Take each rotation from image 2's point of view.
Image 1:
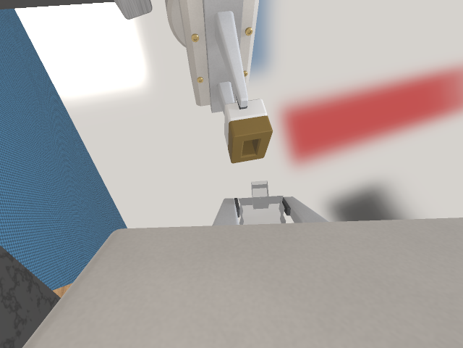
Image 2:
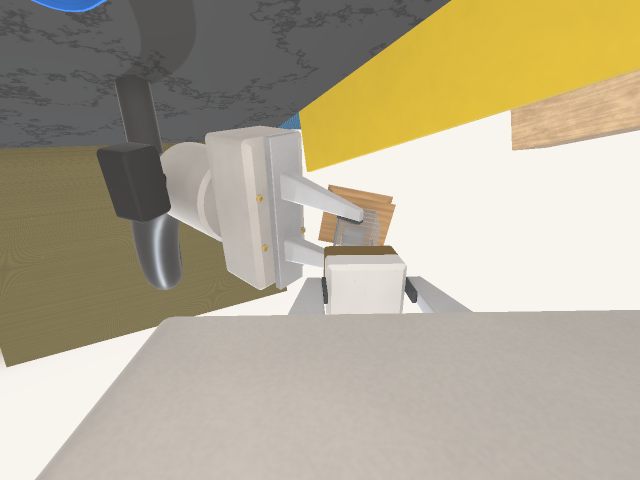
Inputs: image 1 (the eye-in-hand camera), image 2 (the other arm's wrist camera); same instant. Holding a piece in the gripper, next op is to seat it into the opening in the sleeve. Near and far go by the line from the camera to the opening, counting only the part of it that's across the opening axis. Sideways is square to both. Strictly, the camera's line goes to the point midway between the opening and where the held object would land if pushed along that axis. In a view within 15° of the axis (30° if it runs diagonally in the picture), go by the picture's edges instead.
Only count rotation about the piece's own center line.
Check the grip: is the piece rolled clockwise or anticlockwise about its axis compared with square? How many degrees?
10° clockwise
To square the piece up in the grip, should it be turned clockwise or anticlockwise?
anticlockwise
